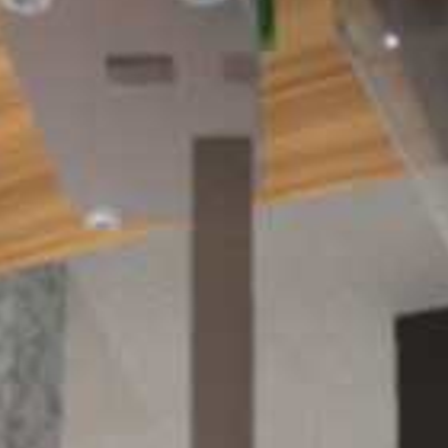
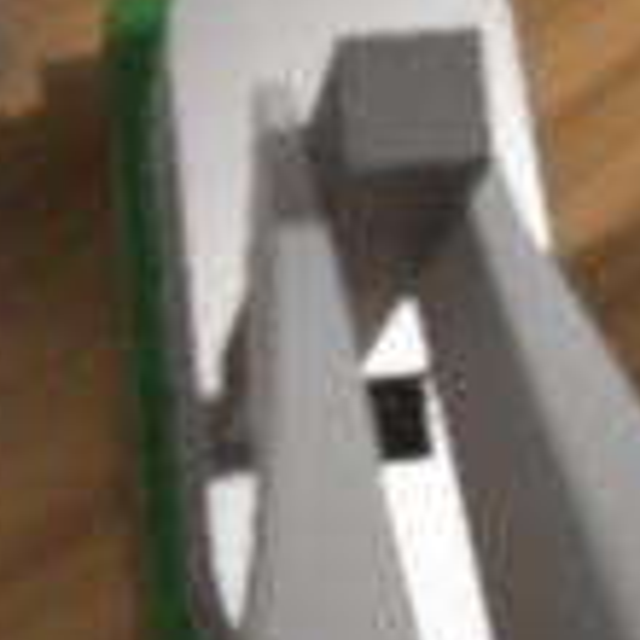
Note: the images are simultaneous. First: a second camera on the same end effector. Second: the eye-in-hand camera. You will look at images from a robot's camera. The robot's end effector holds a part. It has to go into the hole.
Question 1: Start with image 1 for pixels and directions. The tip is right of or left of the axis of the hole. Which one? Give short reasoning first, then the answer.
Tip at (222, 147), hole at (141, 71)
Gap along the axis ≈ 10.7 mm
Pushed straight in, it lands at (222, 73)
Its miss has a component of 81.0 px right
Scale that way ≈ 7.91 px/mm
Offset = 81.0 / 7.91 = 10.2 mm
Final answer: right
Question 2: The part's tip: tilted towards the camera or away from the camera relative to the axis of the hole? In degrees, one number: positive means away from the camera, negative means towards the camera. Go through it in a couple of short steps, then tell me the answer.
Tip at (222, 147)
30 mm back along its center line: (222, 379)
If it were straight, that would be at (221, 377)
The difference has a component of 1.9 px away from the camera
At about 2.34 px/mm, that's 1.9 / 2.34 = 0.8 mm
Its rear end leans asin(0.8 / 30) = 2° that way, so its tip points towards the camera
Final answer: -2
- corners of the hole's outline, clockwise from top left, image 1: (104, 57), (171, 54), (176, 86), (112, 88)
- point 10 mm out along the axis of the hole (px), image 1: (139, 140)
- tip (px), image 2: (266, 399)
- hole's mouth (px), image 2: (379, 420)
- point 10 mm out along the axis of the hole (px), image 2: (397, 400)
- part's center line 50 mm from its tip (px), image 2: (347, 239)
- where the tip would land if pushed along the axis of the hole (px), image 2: (253, 420)
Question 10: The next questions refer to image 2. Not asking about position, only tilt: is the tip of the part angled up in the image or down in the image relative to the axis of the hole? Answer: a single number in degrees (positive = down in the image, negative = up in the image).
2
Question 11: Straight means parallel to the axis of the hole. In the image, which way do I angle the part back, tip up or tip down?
Tip up
